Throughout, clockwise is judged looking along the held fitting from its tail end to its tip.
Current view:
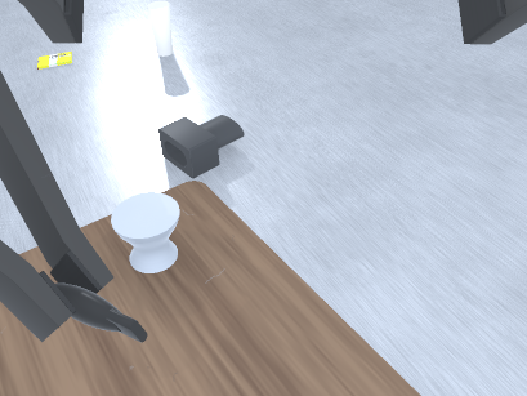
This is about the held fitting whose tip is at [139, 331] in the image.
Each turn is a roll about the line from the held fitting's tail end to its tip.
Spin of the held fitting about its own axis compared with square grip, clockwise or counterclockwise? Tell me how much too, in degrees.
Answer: 19 deg clockwise
